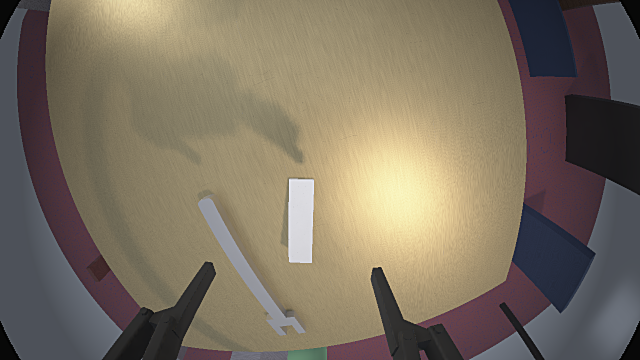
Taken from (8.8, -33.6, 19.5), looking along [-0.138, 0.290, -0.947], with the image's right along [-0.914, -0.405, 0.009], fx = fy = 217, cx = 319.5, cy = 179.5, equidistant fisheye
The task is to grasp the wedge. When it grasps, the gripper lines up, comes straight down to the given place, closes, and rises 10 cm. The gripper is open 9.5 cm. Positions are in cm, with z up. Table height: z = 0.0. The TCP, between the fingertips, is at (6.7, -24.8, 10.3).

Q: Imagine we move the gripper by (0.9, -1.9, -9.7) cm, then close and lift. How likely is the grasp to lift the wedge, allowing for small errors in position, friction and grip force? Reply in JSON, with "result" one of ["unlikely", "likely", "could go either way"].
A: {"result": "could go either way"}

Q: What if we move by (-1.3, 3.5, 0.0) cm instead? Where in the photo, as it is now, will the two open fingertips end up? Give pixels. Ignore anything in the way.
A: (226, 305) and (360, 311)

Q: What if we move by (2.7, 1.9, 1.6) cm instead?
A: (165, 284) and (315, 304)

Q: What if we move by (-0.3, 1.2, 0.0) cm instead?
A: (215, 281) and (364, 288)

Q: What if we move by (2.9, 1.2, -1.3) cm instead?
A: (183, 251) and (317, 261)
